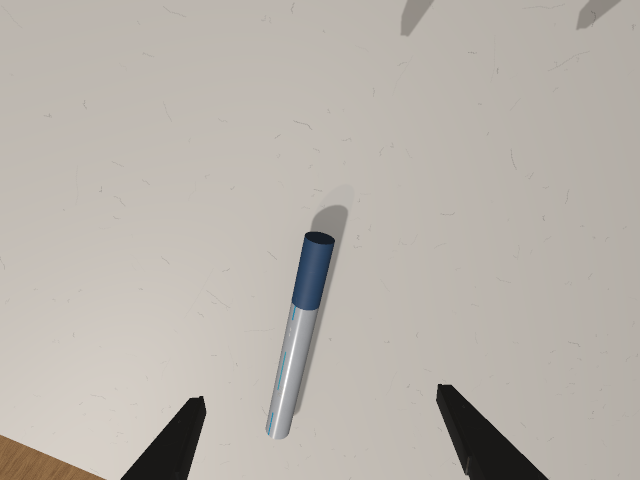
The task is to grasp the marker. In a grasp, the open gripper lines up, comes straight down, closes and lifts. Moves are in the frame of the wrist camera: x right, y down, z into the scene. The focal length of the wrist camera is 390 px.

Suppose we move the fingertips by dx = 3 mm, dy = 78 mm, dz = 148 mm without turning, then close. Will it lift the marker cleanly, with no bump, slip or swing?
No

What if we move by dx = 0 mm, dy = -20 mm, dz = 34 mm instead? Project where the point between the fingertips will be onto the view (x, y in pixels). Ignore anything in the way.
(321, 311)

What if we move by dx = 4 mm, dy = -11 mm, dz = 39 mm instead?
(330, 329)

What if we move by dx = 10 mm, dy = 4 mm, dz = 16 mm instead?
(350, 390)

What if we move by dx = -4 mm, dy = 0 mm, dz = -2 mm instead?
(306, 400)
